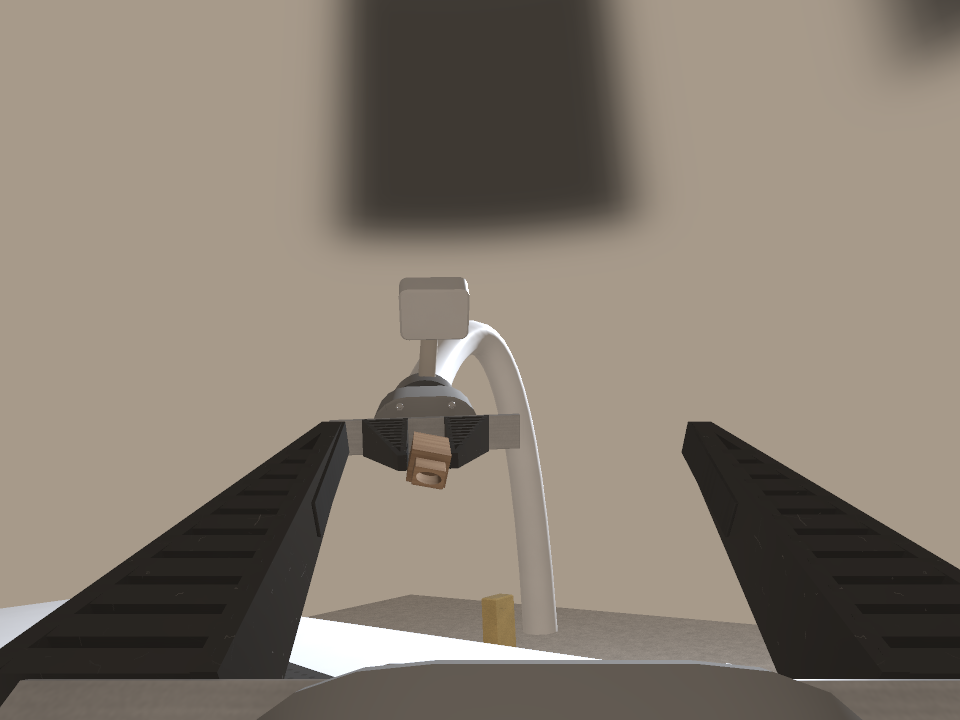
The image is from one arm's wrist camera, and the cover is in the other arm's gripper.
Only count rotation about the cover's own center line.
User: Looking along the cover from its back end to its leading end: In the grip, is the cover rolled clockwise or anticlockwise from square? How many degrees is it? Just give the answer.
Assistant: 13° anticlockwise
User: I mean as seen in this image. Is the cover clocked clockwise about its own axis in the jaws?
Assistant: Yes
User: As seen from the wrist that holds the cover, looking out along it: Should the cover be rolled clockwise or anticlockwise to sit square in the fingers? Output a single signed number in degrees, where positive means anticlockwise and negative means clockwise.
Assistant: -13
